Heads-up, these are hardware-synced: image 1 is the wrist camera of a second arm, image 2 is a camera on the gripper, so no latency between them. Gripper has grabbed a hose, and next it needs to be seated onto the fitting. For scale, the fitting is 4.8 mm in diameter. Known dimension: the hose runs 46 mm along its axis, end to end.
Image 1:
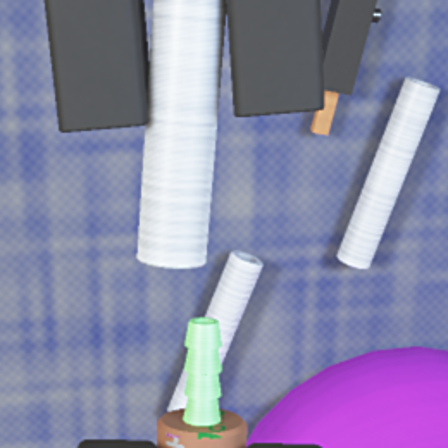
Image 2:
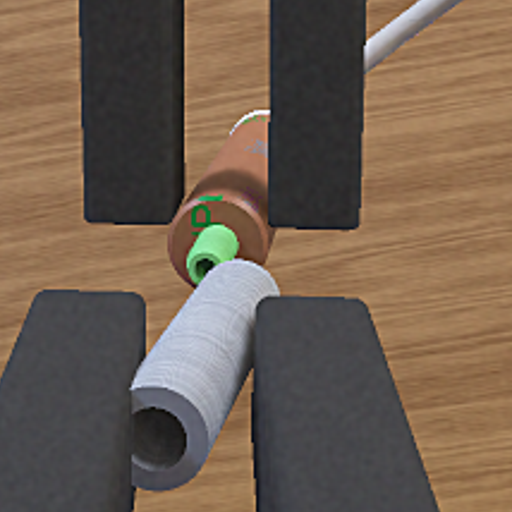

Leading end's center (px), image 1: (171, 261)
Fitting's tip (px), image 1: (204, 320)
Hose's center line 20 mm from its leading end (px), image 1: (183, 98)
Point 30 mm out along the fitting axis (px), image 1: (209, 74)
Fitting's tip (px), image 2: (205, 269)
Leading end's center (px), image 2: (239, 299)
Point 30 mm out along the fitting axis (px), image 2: (171, 337)
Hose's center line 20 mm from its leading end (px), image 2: (208, 350)
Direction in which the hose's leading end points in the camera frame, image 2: [0.18, -0.23, 0.96]
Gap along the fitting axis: 7.2 mm
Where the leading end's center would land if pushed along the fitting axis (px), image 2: (244, 284)
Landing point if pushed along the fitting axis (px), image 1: (170, 317)

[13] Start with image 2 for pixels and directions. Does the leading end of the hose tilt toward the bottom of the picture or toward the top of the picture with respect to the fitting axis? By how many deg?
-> 1° up

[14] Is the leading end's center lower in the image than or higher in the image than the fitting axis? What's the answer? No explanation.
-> Lower

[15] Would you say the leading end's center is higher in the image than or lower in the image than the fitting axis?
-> Lower

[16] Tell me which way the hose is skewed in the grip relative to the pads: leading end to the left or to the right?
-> Right

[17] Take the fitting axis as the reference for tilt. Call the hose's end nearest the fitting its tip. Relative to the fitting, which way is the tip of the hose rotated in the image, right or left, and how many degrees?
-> Right, 3 degrees

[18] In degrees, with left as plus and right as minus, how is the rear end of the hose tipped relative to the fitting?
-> +3°

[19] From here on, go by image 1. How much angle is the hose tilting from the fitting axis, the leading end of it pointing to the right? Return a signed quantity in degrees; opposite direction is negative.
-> -3

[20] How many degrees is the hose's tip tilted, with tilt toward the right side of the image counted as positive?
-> -3°
